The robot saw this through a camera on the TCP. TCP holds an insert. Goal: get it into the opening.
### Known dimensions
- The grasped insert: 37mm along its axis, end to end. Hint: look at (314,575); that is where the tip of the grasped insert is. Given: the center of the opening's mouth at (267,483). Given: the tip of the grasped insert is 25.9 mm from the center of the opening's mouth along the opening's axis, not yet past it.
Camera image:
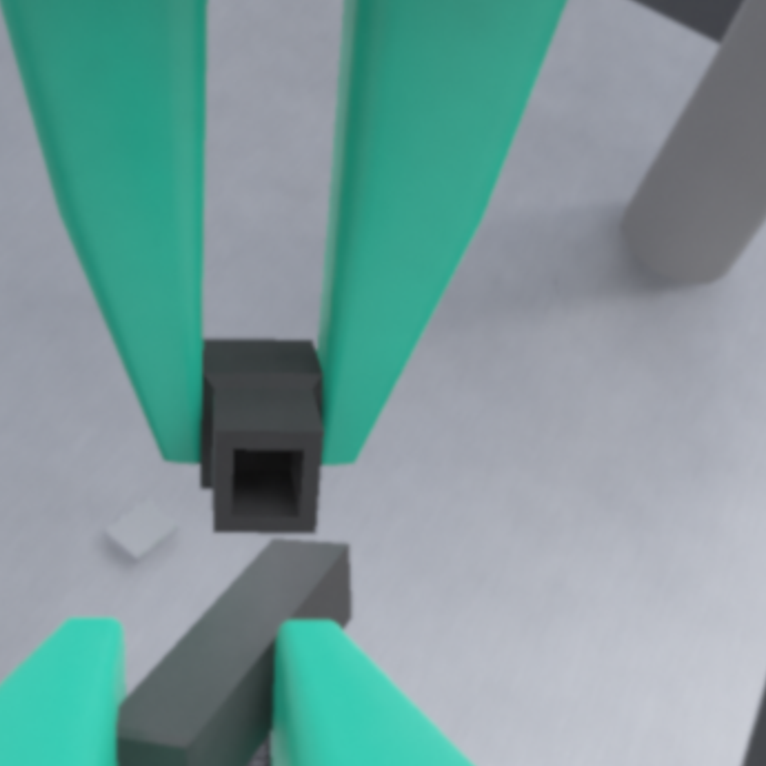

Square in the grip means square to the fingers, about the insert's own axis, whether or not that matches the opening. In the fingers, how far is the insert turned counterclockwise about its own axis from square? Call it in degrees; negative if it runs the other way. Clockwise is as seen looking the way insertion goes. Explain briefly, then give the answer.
Across its leading end, its midline runs from (283,573) to (347,578)
Square in the fingers, that would run from (283,568) to (347,582)
So it's rolled about 8° counterclockwise
=> 8

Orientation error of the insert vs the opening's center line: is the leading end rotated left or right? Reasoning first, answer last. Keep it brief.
Leading end at (314,575)
30 mm back along its center line: (189,730)
If it were straight, that would be at (346,736)
The difference has a component of 154.8 px left
At about 12.54 px/mm, that's 154.8 / 12.54 = 12.3 mm
Its rear end leans asin(12.3 / 30) = 24° that way, so its leading end points right
=> right

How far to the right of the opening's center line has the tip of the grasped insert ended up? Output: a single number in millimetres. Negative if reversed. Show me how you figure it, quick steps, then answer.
Leading end at (314,575), opening at (267,483)
Gap along the axis ≈ 25.9 mm
Pushed straight in, it lands at (296,483)
Its miss has a component of 29.2 px right
Scale that way ≈ 8.52 px/mm
Offset = 29.2 / 8.52 = 3.4 mm
=> 3.4

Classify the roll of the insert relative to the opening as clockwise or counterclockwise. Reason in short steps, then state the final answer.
Across its leading end, its midline runs from (283,573) to (347,578)
Matched to the opening, that would run from (283,569) to (347,582)
So it's rolled about 7° counterclockwise
=> counterclockwise
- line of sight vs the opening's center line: 20 degrees
